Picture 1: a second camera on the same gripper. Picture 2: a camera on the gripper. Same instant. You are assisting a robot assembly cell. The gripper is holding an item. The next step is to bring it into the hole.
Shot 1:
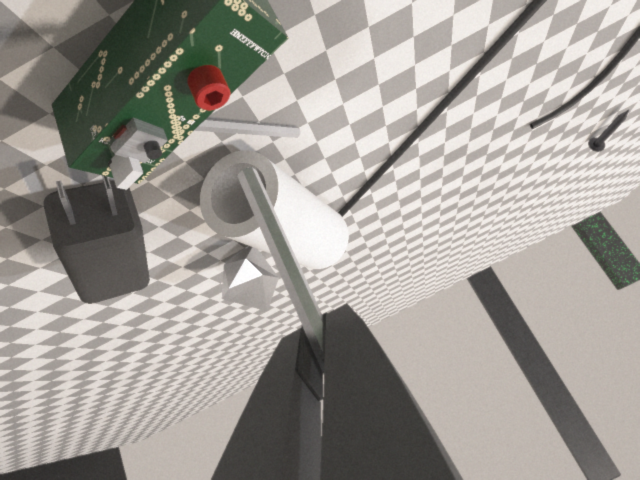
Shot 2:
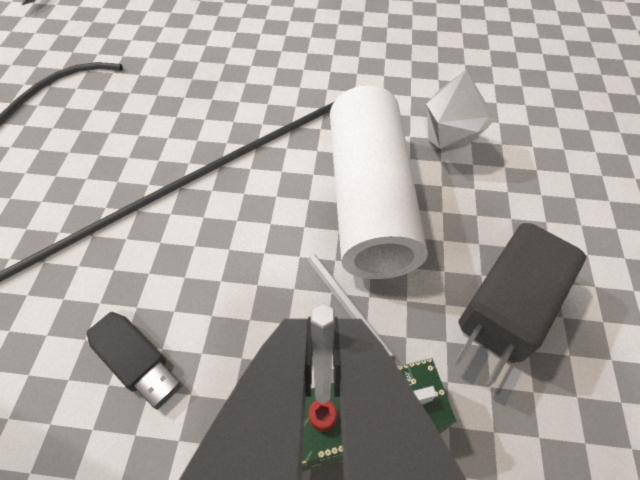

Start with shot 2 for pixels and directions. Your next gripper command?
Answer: Twist the item 14° anticlockwise, as seen from its tail end. Then guide it straight in.
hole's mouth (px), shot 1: (213, 98)
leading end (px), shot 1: (246, 172)
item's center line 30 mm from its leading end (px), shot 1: (300, 293)
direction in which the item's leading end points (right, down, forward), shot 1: [-0.41, -0.84, 0.35]
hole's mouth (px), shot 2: (322, 413)
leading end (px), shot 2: (322, 395)
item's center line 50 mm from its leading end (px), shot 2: (322, 324)
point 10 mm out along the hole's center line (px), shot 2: (322, 405)
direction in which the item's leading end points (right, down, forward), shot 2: [0.00, 0.53, 0.85]
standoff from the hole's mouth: 22.0 mm
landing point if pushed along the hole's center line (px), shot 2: (322, 412)
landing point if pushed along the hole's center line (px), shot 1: (213, 98)
